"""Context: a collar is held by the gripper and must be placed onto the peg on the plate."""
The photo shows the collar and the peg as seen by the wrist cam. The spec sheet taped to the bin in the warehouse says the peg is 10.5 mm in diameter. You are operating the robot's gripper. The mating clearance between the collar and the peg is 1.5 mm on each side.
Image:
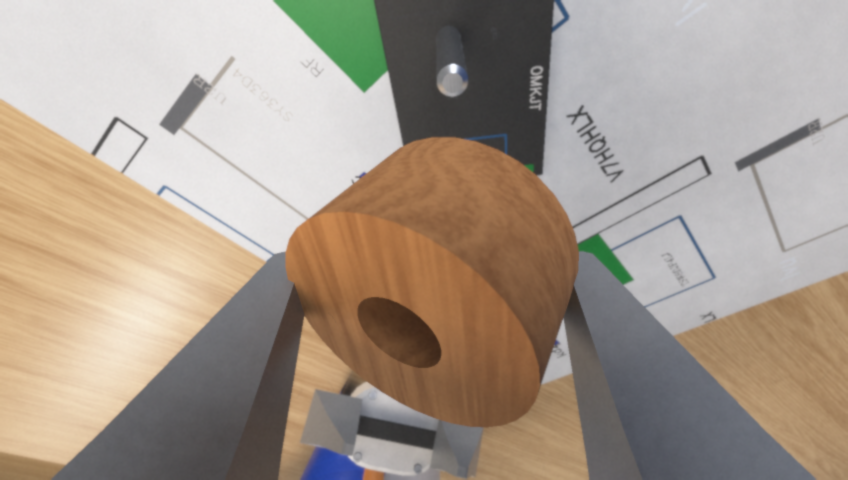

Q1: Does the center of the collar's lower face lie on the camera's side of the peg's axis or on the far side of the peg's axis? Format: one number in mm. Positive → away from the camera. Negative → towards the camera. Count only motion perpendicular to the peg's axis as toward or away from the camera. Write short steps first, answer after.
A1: Leading end at (462, 243), peg at (452, 82)
Gap along the axis ≈ 80.2 mm
Pushed straight on, it lands at (449, 78)
Its miss has a component of 5.1 px towards the camera
Scale that way ≈ 3.09 px/mm
Offset = 5.1 / 3.09 = 1.7 mm
=> -1.7
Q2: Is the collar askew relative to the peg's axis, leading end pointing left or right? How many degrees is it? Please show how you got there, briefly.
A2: Leading end at (462, 243)
20 mm back along its center line: (404, 325)
If it were straight, that would be at (470, 341)
The difference has a component of 65.3 px left
At about 7.21 px/mm, that's 65.3 / 7.21 = 9.1 mm
Its back end leans asin(9.1 / 20) = 27° that way, so its leading end points right
=> Right, 27 degrees
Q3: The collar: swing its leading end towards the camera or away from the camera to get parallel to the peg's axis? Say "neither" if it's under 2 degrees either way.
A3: Towards
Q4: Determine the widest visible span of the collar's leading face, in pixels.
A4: 227 px
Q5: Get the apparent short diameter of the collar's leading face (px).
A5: 164 px
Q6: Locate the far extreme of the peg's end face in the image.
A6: (453, 92)
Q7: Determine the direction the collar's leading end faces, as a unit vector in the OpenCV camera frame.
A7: [0.46, -0.57, 0.68]
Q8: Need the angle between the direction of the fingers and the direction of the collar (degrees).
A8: 30 degrees
